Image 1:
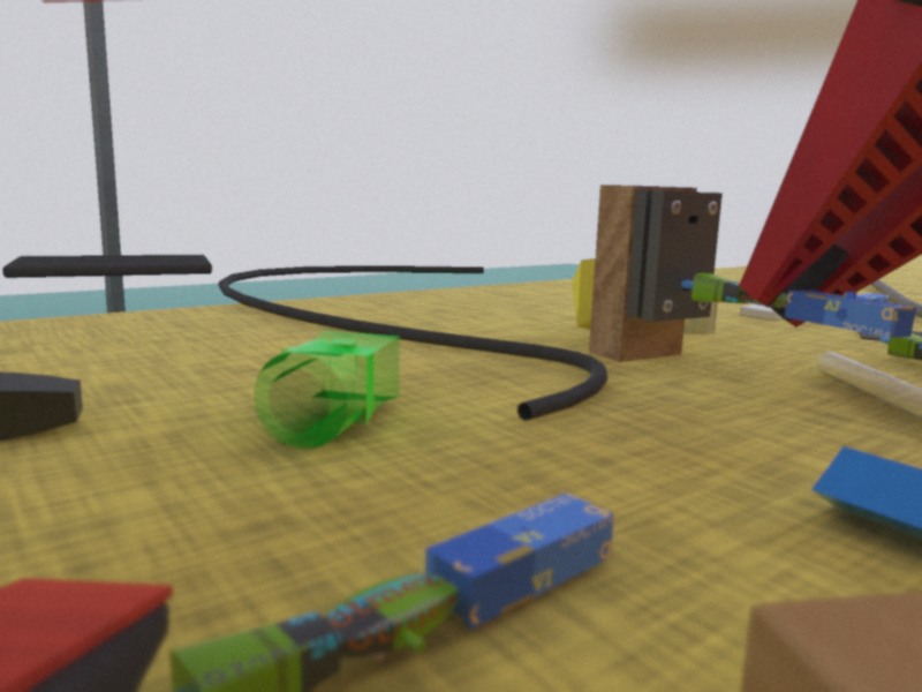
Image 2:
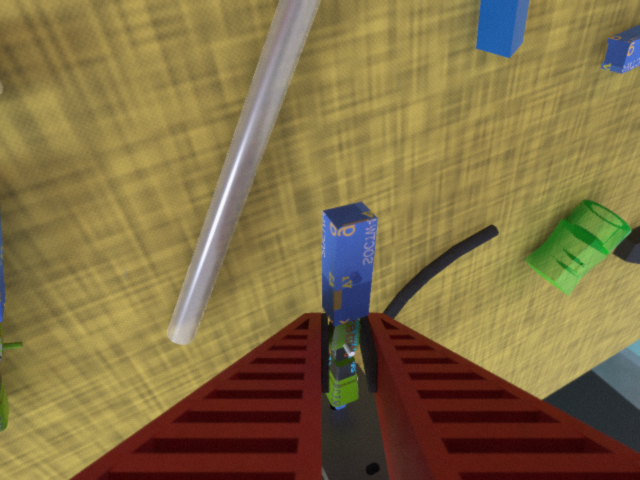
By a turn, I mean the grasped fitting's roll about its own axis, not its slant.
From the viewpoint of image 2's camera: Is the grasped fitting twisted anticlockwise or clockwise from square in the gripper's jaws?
anticlockwise
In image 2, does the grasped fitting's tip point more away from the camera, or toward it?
away
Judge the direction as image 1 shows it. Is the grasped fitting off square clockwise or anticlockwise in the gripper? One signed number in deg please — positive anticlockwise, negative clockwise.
+23
